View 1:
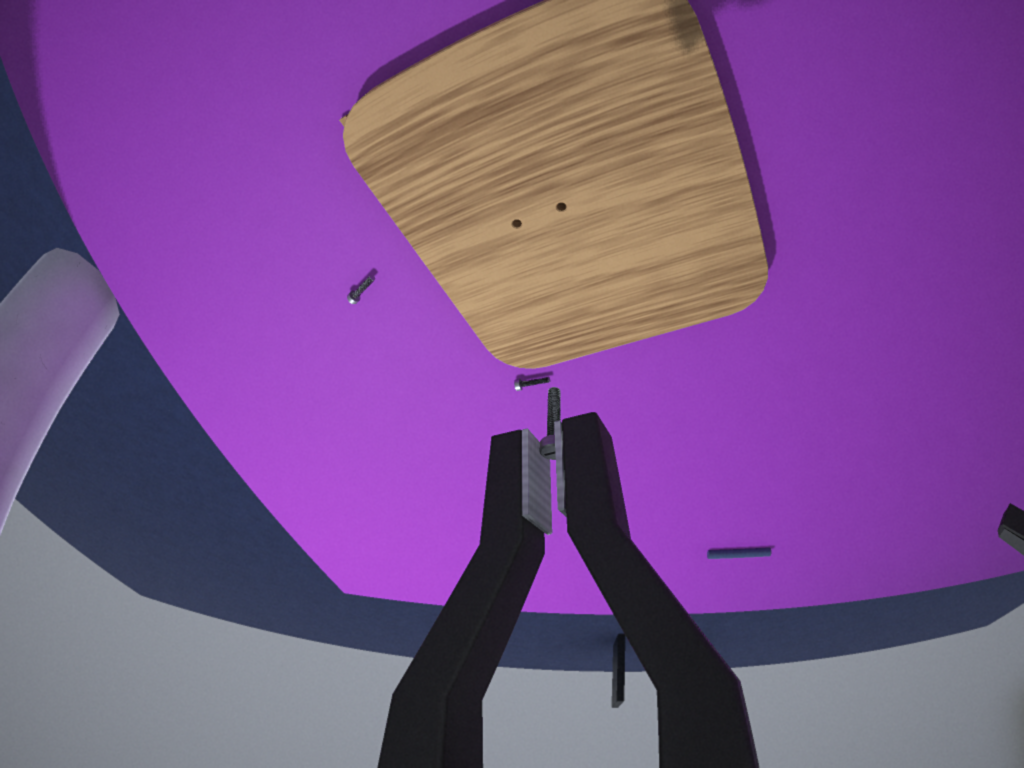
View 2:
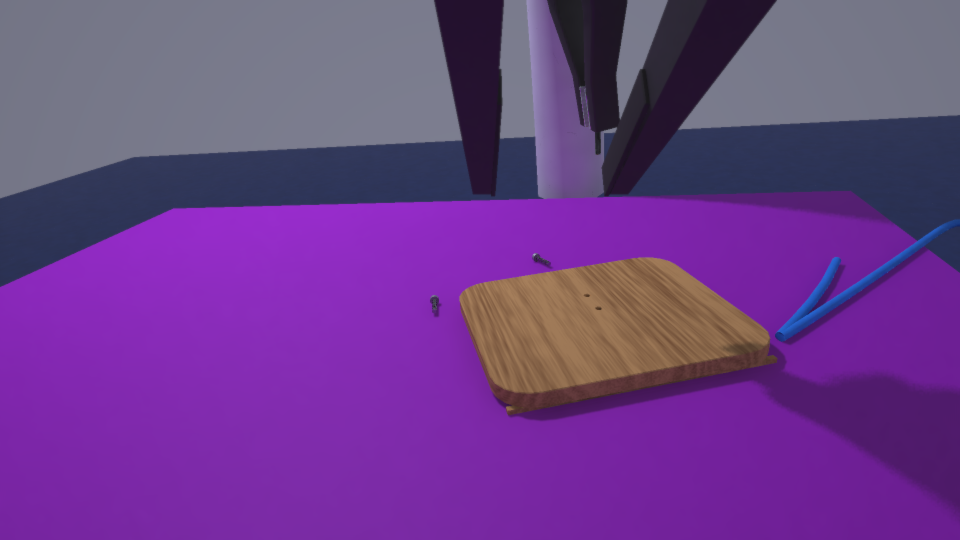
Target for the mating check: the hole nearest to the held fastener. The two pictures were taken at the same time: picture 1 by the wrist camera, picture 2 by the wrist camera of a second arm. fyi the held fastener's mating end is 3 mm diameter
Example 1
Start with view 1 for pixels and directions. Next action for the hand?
It's lined up and straight, so guide it straight in.
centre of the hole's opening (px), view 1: (561, 207)
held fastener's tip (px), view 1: (554, 390)
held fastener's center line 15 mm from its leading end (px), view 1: (553, 445)
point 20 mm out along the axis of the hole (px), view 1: (560, 237)
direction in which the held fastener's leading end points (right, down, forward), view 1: [0.06, -0.74, 0.67]
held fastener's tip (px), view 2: (597, 154)
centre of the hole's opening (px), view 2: (598, 308)
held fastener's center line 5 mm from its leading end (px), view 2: (597, 143)
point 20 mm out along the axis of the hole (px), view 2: (598, 274)
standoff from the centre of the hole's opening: 83.9 mm
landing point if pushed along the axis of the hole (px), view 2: (598, 308)
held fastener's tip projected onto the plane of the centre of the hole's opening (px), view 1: (561, 207)
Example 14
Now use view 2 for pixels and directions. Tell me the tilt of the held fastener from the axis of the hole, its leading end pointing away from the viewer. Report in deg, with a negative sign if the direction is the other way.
2
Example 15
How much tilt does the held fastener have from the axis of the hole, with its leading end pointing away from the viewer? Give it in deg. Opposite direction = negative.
2
